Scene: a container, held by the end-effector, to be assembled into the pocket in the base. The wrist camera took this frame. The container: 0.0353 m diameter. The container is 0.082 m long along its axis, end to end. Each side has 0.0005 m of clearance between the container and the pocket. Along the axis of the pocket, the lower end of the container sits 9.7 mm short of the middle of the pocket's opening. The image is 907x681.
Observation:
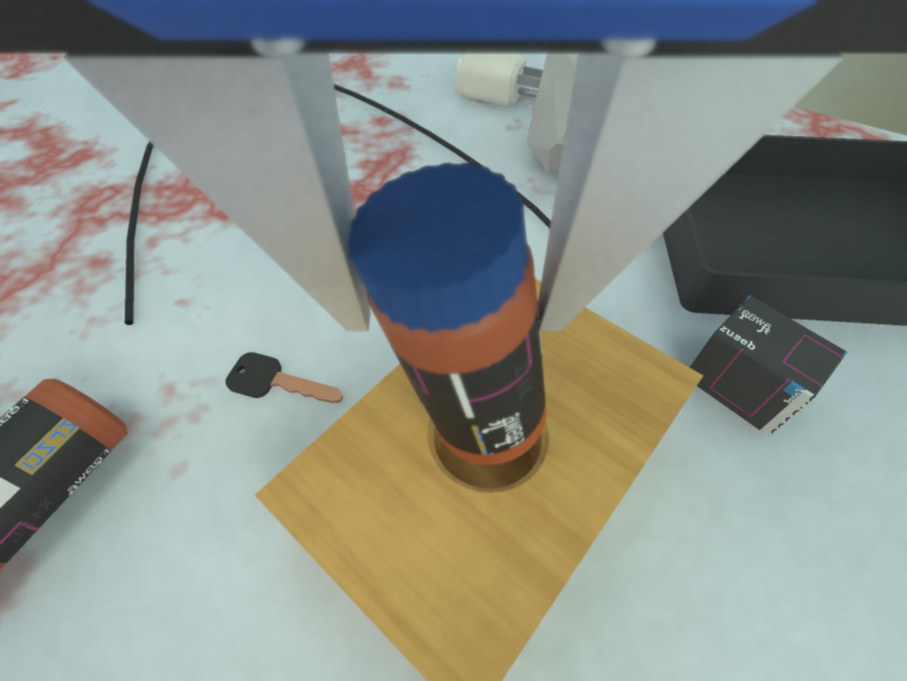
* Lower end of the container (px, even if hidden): (490, 413)
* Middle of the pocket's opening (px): (487, 432)
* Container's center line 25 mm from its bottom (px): (478, 374)
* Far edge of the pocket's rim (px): (493, 386)
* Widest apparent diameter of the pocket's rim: 110 px
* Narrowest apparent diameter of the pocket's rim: 99 px
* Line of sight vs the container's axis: 27 deg
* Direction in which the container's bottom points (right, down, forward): [0.19, 0.56, 0.81]
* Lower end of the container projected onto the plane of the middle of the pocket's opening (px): (488, 427)
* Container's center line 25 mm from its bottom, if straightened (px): (496, 371)
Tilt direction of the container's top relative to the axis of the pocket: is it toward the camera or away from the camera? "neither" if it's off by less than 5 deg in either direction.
neither
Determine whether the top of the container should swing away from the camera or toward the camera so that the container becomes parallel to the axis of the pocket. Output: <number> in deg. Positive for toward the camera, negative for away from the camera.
-3
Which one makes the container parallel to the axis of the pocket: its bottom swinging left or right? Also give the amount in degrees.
11 deg left
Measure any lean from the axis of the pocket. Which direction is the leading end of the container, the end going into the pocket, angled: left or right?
right
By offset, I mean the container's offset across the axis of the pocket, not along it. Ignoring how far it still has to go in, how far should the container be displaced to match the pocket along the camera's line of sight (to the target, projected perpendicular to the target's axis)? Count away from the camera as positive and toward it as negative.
-2.0 mm
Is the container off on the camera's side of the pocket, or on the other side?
the other side
